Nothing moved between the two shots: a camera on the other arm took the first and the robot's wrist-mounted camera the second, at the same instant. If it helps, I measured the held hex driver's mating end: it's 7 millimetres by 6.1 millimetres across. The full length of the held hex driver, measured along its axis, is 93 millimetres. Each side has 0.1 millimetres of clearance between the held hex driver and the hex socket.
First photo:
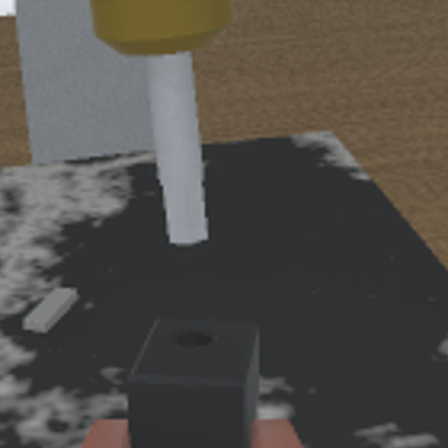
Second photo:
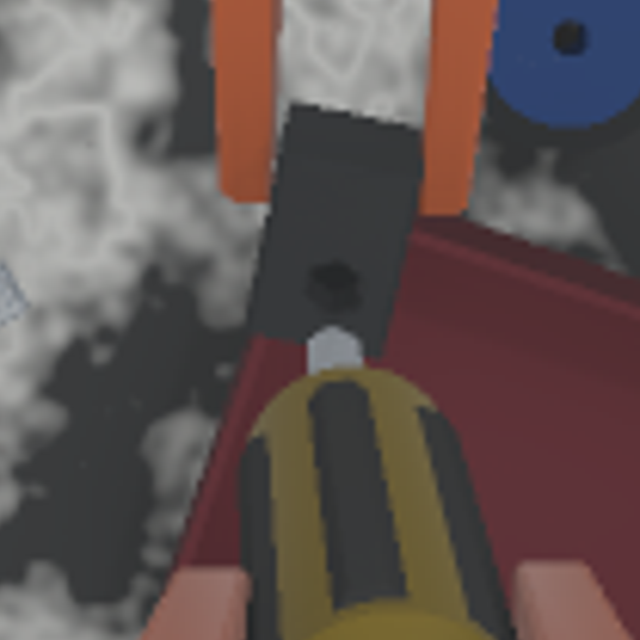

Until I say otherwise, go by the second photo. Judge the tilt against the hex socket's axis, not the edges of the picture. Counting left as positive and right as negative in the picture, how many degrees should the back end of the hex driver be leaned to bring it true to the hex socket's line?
5°

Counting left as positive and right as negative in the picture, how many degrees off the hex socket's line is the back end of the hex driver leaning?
-5°
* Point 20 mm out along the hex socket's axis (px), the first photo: (191, 220)
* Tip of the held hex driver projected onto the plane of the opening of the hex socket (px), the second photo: (337, 301)
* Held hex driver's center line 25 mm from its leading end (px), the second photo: (344, 429)
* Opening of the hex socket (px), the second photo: (333, 289)
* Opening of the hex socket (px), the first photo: (193, 337)
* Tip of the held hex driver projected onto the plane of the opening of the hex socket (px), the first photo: (189, 333)

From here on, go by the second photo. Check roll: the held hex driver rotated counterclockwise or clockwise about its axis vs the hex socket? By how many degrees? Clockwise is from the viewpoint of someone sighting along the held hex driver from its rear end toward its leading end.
Unclear from this view: probably between 6° clockwise and 22° counterclockwise. A closer look or another angle would help.
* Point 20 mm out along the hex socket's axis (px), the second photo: (327, 351)
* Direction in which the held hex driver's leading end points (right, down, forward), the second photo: [-0.08, -0.33, 0.94]

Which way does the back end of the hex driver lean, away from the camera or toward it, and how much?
Toward the camera, 4 degrees.
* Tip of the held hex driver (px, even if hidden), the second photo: (332, 352)
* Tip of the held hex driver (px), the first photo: (188, 238)

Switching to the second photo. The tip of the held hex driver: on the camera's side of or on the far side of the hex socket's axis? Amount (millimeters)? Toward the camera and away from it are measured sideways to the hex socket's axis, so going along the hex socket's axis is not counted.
1.5 mm to the far side

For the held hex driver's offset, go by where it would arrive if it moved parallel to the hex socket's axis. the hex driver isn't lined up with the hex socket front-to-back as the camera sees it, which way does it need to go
forward, toward the camera
